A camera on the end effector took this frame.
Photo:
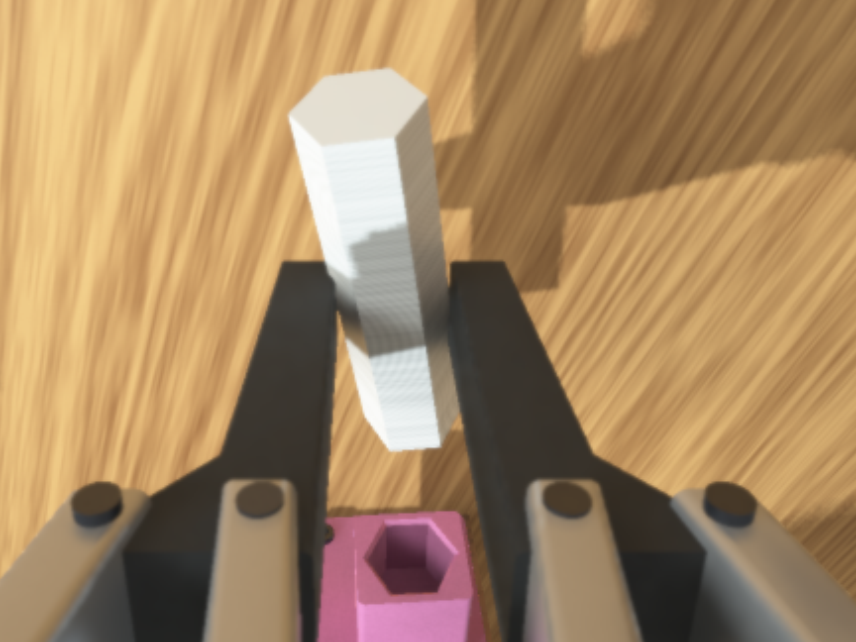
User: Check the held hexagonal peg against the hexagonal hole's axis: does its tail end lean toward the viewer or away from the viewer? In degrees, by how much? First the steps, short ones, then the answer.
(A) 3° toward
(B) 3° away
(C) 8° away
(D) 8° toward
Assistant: If it were straight, the held hexagonal peg would be seen about 42° from end-on
It's seen about 34° from end-on
Its tail end leans 42 - 34 = 8° toward the viewer, so its tip points away from the viewer
Final answer: D
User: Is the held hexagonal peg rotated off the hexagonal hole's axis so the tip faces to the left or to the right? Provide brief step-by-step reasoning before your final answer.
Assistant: Tip at (413, 412)
50 mm back along its center line: (377, 215)
If it were straight, that would be at (421, 184)
The difference has a component of 41.9 px to the left
At about 6.77 px/mm, that's 41.9 / 6.77 = 6.2 mm
Its tail end leans asin(6.2 / 50) = 7° that way, so its tip points to the right
Final answer: Right
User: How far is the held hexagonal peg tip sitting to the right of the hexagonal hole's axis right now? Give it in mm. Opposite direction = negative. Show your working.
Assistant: Tip at (413, 412), hexagonal hole at (410, 555)
Gap along the axis ≈ 46.3 mm
Pushed straight in, it lands at (407, 557)
Its miss has a component of 3.3 px to the left
Scale that way ≈ 4.58 px/mm
Offset = 3.3 / 4.58 = 0.7 mm
Final answer: -0.7
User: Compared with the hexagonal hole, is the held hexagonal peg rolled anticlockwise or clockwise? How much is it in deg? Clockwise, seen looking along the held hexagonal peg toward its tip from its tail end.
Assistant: 3° clockwise
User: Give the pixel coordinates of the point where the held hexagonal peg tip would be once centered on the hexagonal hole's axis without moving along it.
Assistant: (417, 410)
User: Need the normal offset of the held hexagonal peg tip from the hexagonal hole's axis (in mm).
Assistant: 0.9
